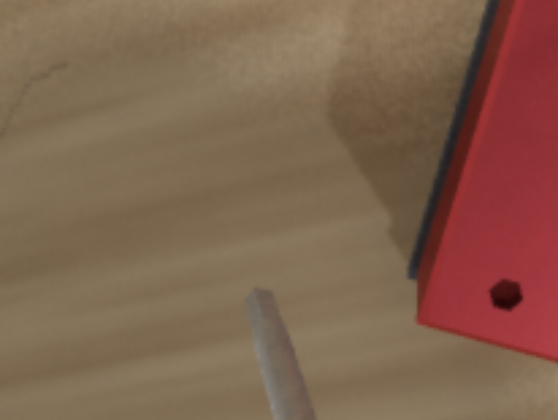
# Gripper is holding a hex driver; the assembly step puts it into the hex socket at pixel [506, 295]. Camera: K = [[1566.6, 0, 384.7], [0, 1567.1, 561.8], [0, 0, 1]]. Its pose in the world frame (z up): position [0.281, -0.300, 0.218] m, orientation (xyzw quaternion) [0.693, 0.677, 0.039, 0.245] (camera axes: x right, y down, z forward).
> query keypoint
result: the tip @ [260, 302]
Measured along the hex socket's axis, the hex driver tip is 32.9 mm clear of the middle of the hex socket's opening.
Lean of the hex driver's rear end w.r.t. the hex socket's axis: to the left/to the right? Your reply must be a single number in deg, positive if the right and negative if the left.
11
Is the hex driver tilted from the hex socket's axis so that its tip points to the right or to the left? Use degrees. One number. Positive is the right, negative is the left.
-11
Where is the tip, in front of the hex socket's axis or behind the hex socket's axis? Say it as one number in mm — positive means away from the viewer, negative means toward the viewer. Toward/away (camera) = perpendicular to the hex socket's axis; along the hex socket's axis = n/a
-8.3
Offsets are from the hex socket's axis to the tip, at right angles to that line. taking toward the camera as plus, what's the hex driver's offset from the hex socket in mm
+8.3 mm
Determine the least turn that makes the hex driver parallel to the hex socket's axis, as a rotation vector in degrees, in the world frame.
[11, -2, -1]
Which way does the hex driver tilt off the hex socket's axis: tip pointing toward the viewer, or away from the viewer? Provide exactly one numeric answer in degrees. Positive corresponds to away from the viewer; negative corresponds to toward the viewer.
0
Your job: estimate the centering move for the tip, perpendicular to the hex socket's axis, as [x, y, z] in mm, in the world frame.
[12.2, 25.9, -7.7]
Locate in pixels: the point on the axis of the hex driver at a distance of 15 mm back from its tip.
[275, 353]
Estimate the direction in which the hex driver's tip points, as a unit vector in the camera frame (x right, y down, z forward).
[-0.17, -0.48, 0.86]
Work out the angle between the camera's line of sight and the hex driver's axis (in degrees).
20
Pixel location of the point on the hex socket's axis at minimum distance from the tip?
[518, 392]
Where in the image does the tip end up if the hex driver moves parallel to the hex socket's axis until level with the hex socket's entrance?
[285, 216]
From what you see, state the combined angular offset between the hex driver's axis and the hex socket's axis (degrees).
11
